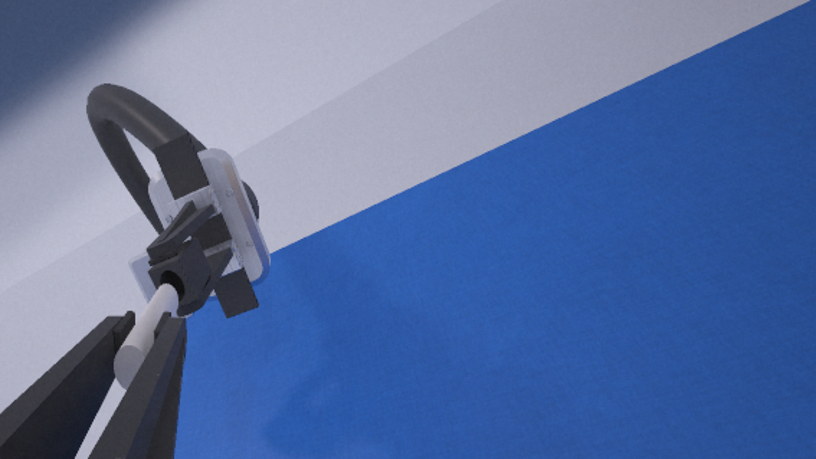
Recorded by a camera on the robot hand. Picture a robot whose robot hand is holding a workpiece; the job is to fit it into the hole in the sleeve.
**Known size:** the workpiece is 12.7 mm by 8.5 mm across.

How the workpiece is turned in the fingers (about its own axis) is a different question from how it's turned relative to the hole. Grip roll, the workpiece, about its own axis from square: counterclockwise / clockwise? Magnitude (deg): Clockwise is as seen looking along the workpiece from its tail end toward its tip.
0°
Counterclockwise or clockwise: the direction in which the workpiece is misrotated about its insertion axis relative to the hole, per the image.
clockwise
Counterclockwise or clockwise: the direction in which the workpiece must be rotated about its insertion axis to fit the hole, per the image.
counterclockwise
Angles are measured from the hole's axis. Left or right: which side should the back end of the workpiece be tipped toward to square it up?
Left
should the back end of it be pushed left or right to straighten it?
left
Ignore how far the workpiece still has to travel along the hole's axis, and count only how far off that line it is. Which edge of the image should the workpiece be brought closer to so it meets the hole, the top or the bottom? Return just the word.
top
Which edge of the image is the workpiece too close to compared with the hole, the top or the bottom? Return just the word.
bottom
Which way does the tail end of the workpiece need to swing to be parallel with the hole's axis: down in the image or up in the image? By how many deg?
down, 1°
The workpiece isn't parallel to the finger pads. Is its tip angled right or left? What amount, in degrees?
0°
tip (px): [166, 300]
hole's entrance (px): [172, 286]
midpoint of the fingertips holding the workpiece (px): [150, 331]
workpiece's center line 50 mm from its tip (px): [138, 353]
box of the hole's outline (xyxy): [160, 270, 184, 301]
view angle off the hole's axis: 20°
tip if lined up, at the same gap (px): [165, 296]
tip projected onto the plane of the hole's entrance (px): [173, 290]
